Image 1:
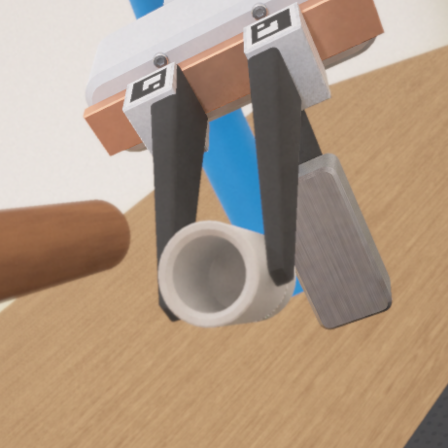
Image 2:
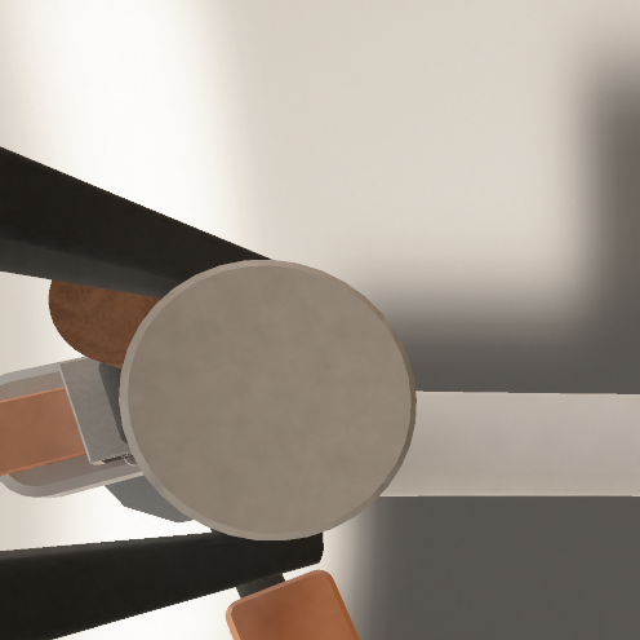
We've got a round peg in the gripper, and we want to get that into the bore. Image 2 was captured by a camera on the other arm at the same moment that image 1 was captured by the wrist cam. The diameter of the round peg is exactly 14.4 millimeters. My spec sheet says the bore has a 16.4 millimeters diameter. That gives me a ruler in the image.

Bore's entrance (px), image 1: (206, 274)
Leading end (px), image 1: (97, 235)
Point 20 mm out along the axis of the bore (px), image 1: (169, 271)
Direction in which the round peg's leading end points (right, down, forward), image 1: [0.36, -0.19, 0.92]
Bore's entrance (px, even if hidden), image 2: (247, 425)
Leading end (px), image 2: (116, 302)
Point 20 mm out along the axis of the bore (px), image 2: (237, 434)
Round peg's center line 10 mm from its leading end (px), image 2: (135, 314)
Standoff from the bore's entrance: 12.8 mm
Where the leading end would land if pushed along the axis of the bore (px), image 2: (110, 281)
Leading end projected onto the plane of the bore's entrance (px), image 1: (125, 239)

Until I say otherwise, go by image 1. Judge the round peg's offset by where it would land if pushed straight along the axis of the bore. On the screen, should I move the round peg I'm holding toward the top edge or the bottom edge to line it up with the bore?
bottom

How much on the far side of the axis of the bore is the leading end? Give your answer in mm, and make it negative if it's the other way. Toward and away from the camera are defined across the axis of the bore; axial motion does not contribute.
19.5

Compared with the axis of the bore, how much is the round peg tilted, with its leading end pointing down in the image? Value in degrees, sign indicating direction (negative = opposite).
-9

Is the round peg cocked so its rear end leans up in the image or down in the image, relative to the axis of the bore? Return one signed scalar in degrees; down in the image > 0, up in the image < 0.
9

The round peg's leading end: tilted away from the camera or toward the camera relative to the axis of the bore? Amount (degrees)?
2° away

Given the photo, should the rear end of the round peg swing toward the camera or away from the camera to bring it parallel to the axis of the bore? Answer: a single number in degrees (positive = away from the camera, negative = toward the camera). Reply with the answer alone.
2

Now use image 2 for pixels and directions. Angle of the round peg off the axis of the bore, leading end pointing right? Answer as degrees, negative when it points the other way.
-9

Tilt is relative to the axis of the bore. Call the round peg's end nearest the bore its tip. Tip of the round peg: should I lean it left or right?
Right.
